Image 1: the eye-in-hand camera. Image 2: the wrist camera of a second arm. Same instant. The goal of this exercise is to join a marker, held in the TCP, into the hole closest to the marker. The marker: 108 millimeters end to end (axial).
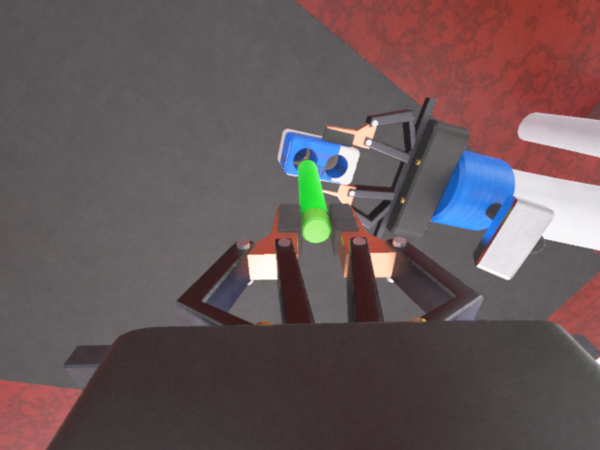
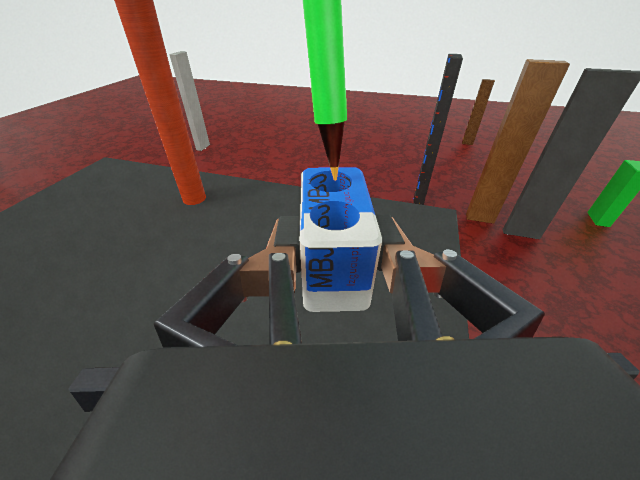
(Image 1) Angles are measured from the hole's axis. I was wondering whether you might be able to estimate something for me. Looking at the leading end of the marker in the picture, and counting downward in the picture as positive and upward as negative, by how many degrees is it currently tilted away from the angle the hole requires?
-3°
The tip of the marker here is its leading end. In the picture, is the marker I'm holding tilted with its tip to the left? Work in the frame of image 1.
No
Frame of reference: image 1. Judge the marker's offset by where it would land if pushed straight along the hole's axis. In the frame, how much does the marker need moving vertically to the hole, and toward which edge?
2.2 mm, toward the bottom edge
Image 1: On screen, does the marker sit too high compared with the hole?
Yes
